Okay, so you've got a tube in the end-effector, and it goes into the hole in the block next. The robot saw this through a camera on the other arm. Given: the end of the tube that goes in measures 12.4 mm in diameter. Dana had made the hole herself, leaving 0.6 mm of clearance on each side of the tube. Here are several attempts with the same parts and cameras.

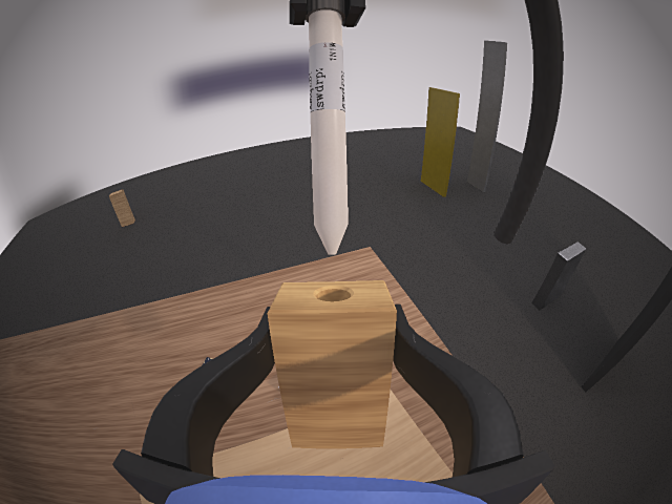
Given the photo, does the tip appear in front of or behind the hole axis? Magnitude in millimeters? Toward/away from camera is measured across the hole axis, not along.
0.0 mm

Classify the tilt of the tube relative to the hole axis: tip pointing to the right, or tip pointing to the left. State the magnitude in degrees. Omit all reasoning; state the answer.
0°

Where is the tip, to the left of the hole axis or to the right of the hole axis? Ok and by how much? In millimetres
0.0 mm

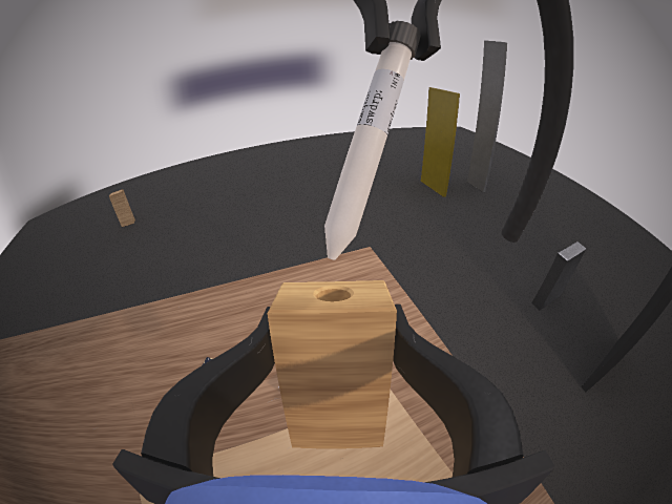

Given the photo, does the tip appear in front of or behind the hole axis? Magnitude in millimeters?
behind, 1.8 mm

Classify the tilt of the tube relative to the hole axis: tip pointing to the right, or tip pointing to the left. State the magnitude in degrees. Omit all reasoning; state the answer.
left, 19°

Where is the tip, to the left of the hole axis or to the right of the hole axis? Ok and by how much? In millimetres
left, 0.3 mm

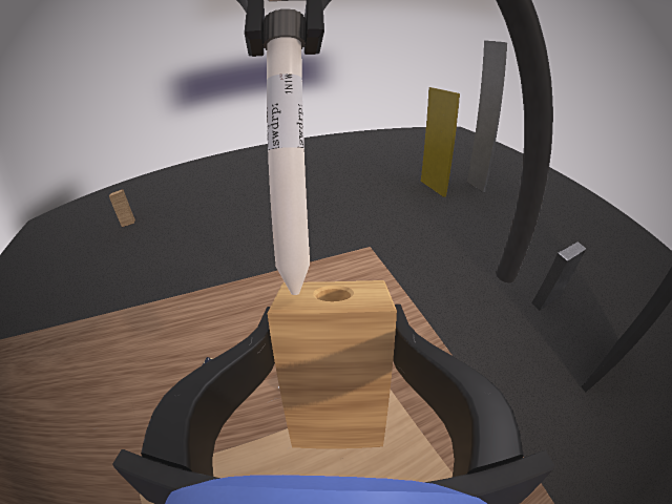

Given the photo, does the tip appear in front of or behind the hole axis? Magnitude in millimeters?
in front, 4.5 mm

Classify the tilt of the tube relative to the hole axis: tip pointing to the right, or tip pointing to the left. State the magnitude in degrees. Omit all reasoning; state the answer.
0°

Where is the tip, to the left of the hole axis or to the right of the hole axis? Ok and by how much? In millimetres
left, 14.5 mm

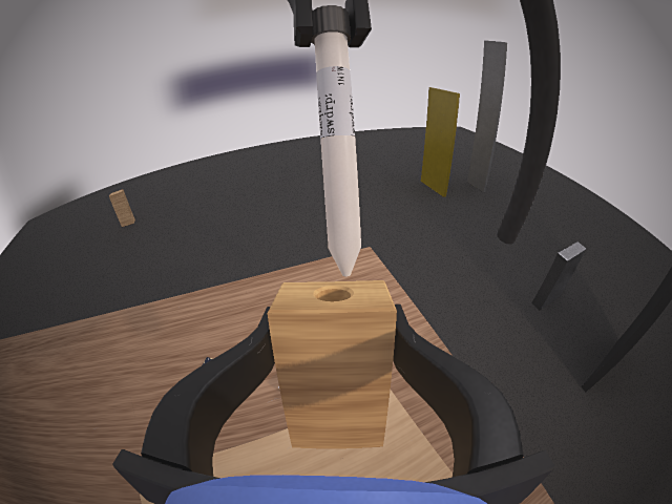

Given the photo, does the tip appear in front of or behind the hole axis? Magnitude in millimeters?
behind, 1.3 mm

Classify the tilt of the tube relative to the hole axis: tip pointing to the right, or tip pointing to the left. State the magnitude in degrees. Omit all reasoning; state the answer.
right, 2°

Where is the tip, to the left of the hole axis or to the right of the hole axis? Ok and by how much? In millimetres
right, 5.2 mm

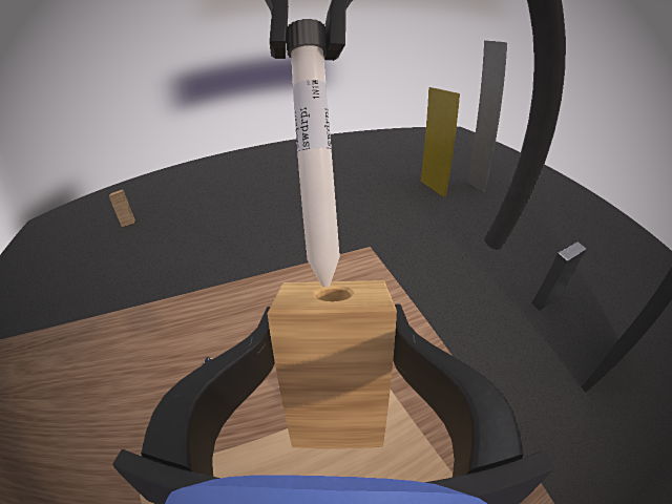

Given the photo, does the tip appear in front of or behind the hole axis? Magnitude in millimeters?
behind, 1.6 mm

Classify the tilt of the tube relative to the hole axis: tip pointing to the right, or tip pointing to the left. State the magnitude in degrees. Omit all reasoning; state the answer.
right, 3°

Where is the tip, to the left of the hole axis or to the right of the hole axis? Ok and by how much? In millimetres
left, 2.8 mm
